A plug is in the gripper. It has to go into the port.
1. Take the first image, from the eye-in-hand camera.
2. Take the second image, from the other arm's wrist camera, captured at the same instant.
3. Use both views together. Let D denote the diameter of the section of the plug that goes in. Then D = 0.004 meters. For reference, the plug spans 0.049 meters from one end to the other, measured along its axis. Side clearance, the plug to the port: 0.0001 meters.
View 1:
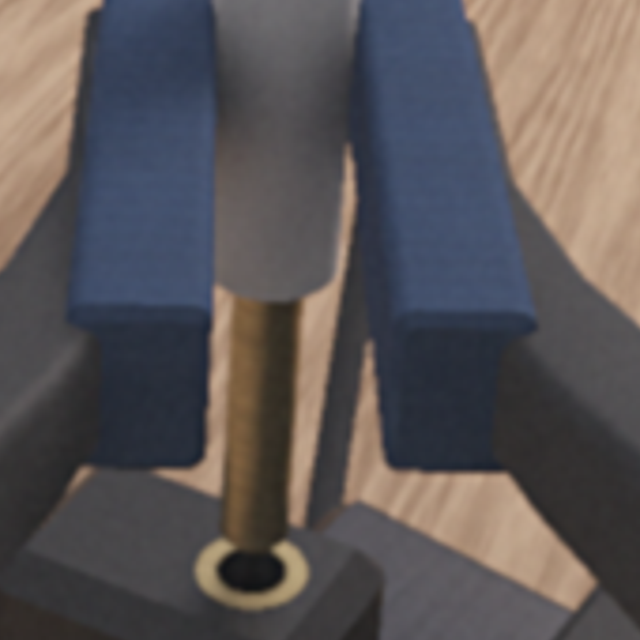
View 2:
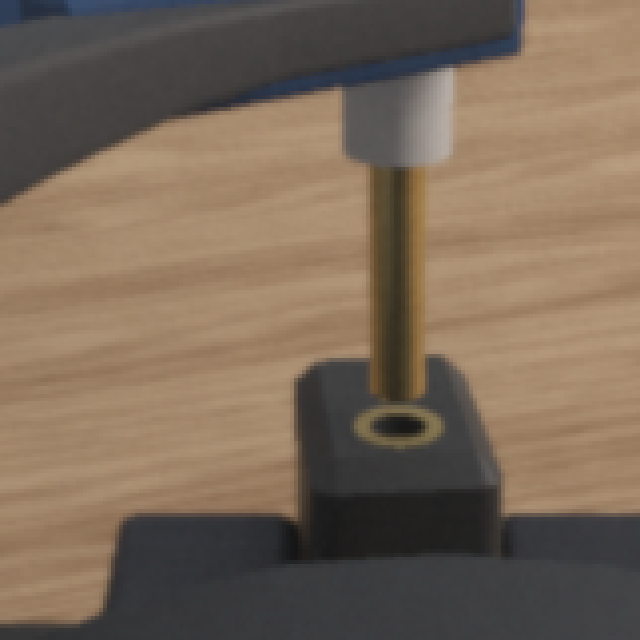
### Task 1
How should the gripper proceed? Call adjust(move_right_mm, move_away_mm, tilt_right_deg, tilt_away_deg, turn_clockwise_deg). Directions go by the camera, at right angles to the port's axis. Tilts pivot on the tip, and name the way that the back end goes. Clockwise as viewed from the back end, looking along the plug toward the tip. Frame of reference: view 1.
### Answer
adjust(0.0, 0.1, 0, 0, 0)
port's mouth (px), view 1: (251, 570)
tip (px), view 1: (253, 536)
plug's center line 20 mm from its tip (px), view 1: (272, 230)
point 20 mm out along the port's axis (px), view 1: (270, 269)
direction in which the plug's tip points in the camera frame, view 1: [-0.08, 0.93, 0.36]
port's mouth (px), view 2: (398, 426)
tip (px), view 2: (397, 395)
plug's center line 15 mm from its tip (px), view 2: (397, 192)
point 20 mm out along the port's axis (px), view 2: (398, 156)
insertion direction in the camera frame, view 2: [0.01, 0.97, 0.25]
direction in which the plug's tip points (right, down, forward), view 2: [0.01, 0.97, 0.25]
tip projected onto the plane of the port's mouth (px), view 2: (397, 427)
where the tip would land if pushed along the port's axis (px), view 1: (251, 572)

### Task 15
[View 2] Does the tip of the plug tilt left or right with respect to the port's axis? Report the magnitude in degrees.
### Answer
0.0 degrees
